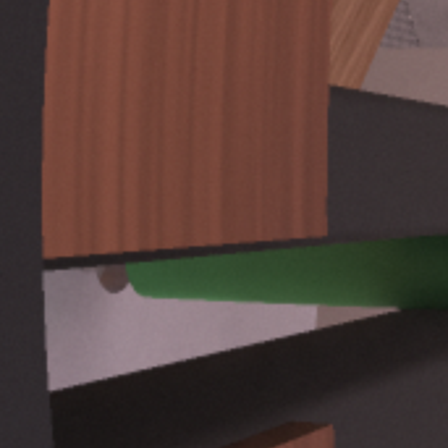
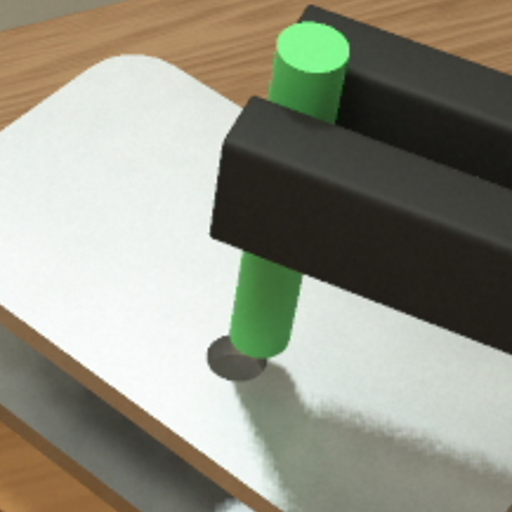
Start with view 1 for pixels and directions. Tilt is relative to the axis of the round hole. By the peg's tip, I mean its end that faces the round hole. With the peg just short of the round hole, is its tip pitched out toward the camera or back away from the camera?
Back away from the camera

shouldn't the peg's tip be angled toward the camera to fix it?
yes

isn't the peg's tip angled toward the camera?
no

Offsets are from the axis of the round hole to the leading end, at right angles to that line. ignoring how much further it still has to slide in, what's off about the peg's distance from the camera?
it's too close

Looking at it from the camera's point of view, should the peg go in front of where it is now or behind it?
behind
